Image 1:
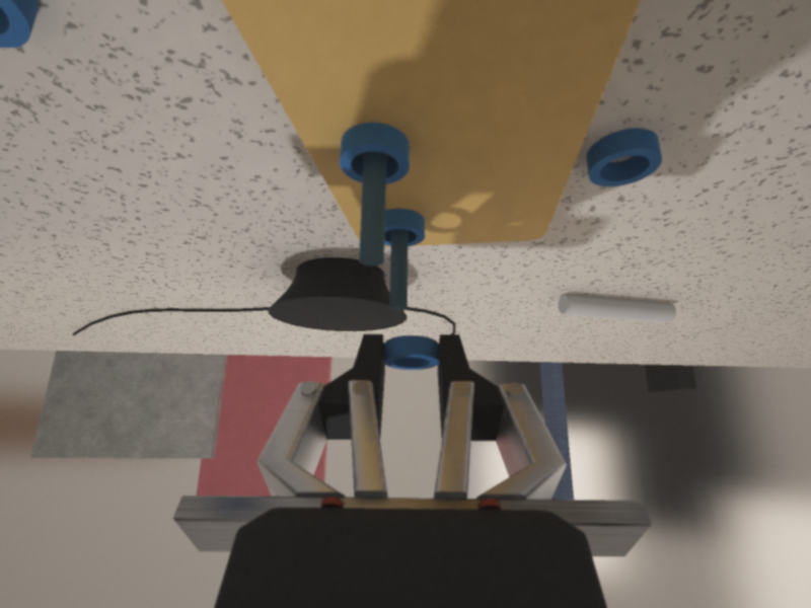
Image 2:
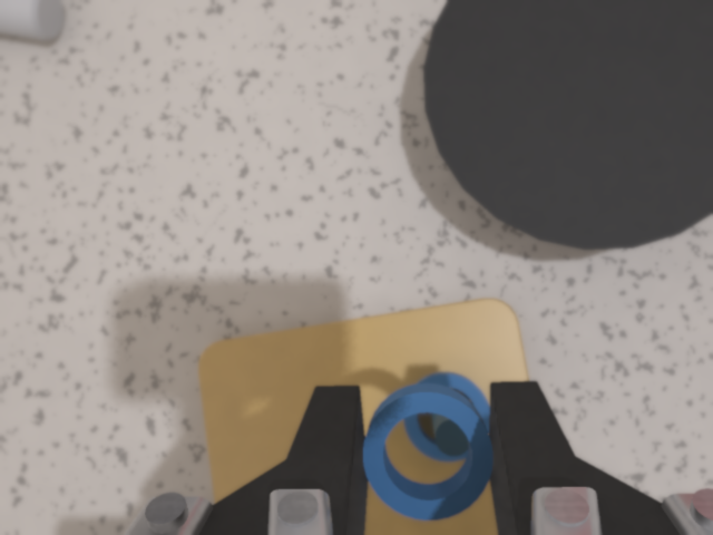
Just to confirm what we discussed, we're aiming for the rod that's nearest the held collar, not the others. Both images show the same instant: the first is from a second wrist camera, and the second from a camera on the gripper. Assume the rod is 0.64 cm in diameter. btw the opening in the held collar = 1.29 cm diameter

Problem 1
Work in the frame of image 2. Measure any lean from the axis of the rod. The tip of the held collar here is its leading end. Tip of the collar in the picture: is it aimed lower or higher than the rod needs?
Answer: higher
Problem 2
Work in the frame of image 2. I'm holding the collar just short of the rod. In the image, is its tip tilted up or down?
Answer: Up
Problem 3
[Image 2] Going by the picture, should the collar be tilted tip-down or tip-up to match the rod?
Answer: tip-down
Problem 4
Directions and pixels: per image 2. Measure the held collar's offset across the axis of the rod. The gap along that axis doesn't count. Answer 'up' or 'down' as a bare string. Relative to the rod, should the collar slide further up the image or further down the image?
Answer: down
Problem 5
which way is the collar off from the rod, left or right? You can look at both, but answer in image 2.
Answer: left
